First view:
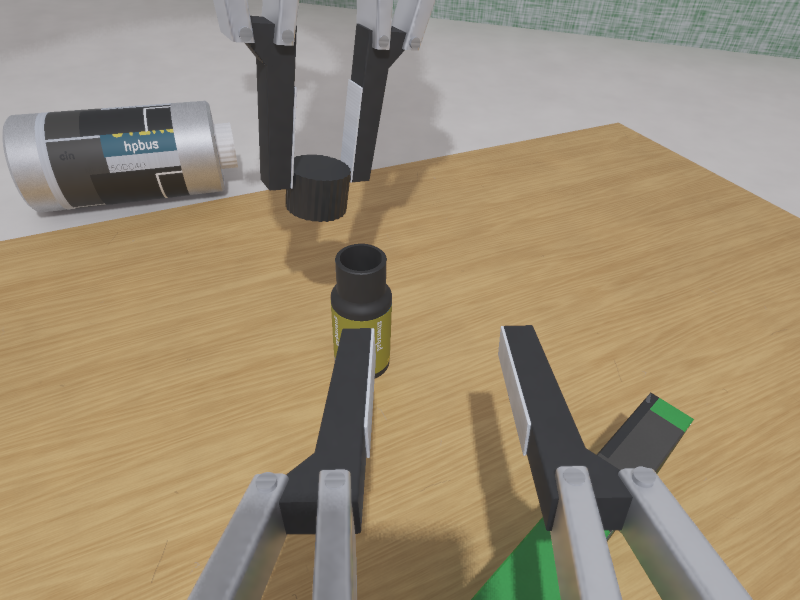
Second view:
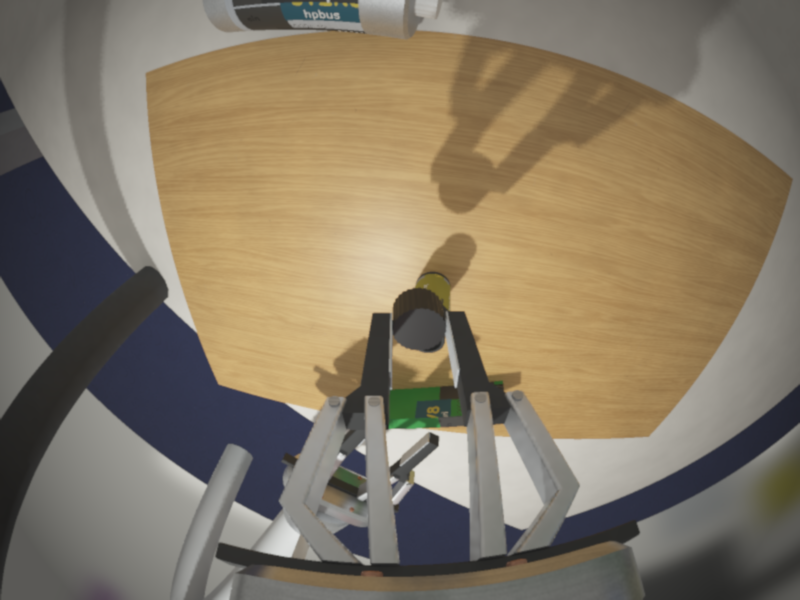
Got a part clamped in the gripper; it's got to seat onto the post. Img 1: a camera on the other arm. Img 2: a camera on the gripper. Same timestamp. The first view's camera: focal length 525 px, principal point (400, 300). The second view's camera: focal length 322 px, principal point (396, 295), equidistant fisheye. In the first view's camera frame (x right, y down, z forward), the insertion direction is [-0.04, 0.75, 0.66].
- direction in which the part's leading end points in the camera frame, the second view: [0.00, -0.54, 0.84]
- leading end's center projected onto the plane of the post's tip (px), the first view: (317, 225)
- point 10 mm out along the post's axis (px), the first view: (360, 239)
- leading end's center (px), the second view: (417, 308)
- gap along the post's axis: 10.2 mm
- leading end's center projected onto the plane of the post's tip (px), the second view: (418, 298)
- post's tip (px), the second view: (427, 340)
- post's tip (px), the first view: (361, 257)
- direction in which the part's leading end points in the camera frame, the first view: [-0.16, 0.79, 0.59]

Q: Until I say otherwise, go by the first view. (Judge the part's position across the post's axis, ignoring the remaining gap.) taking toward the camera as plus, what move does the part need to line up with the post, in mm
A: +26.9 mm

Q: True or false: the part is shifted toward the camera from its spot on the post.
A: False
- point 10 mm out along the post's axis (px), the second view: (426, 351)
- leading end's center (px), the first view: (316, 207)

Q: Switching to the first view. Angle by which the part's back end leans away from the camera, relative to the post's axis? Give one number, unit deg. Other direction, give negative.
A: 4
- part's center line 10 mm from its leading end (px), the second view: (418, 319)

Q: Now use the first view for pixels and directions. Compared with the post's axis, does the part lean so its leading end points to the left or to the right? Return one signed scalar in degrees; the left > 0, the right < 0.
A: 7

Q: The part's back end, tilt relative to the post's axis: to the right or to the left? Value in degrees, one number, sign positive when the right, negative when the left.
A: 7
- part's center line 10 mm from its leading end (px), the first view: (317, 187)
